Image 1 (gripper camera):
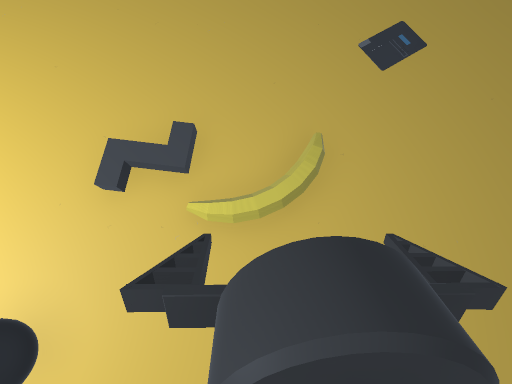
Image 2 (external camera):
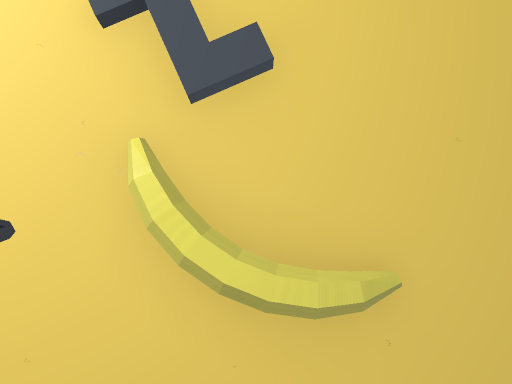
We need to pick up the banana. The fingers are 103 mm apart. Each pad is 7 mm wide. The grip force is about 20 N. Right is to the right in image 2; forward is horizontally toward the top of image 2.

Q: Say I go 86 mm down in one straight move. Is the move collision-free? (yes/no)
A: yes
